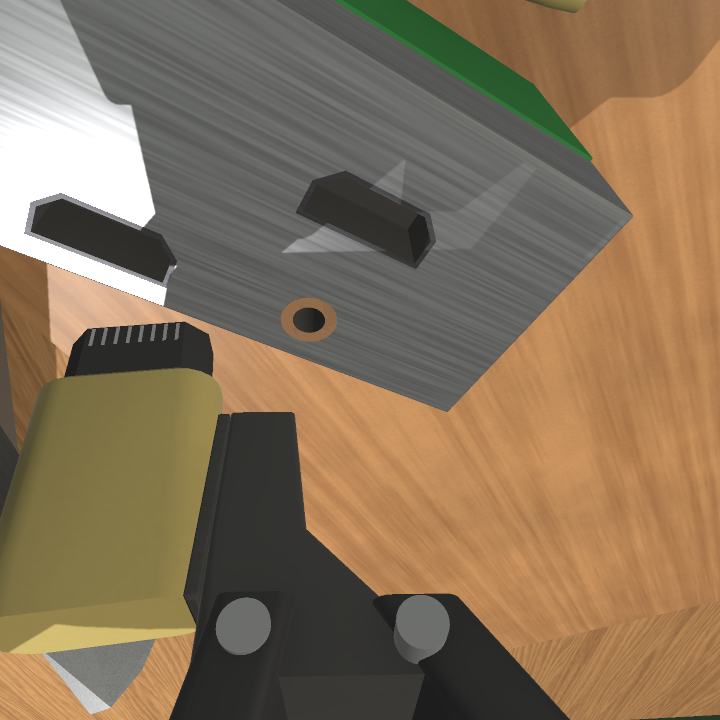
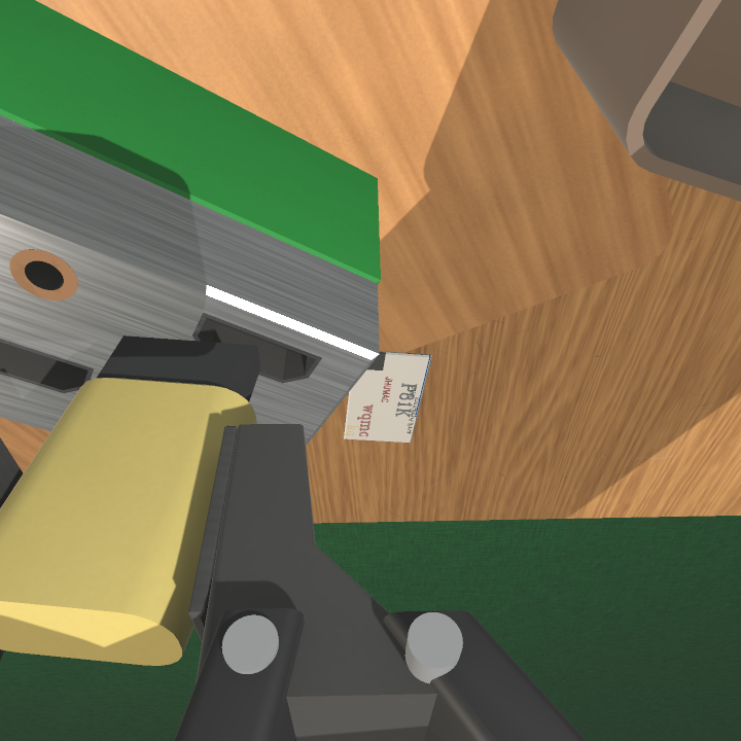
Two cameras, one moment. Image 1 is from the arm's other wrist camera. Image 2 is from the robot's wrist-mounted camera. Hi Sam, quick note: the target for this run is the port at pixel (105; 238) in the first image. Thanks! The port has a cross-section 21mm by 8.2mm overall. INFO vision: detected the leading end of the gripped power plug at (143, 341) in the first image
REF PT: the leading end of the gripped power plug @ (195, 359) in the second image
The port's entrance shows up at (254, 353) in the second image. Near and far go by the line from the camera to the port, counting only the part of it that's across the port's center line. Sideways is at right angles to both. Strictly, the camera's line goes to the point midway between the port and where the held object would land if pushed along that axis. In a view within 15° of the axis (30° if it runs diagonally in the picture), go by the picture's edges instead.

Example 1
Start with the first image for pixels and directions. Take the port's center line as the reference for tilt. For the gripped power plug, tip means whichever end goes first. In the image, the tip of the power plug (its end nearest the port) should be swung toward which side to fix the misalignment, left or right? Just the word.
right

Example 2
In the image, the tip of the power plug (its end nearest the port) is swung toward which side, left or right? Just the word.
left

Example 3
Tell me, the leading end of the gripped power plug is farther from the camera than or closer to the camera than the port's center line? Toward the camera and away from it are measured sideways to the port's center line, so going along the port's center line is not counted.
Farther

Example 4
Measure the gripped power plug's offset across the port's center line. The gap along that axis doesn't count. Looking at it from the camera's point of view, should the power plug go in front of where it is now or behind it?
front

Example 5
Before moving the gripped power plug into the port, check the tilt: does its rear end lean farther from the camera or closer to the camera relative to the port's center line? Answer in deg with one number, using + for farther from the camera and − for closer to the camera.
1

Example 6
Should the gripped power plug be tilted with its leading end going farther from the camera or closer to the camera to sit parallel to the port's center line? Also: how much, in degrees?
Farther, 1°

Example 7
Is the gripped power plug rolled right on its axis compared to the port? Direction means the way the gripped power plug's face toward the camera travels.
No

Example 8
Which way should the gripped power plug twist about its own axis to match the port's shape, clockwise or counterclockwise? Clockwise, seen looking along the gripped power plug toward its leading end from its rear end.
Clockwise
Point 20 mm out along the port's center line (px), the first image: (63, 316)
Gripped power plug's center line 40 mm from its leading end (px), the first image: (102, 596)
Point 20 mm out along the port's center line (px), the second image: (239, 440)
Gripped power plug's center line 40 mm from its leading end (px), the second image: (78, 602)
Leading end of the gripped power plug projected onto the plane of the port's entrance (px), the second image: (209, 306)
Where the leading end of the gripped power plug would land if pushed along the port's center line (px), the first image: (160, 294)
